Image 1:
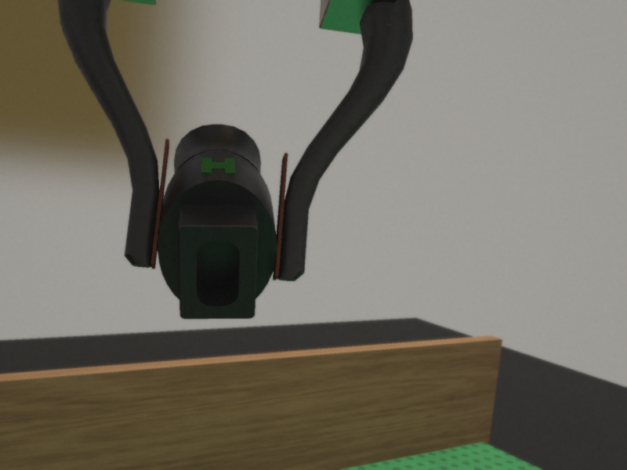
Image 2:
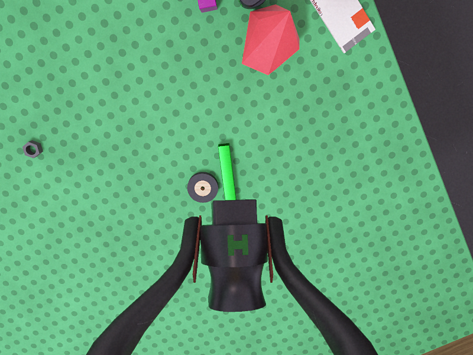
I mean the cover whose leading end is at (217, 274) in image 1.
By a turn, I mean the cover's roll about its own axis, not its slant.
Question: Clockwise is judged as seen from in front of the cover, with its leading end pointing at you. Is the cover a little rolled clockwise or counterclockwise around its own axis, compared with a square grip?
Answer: Counterclockwise
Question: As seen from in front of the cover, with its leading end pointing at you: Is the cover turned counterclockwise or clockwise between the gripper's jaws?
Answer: Counterclockwise
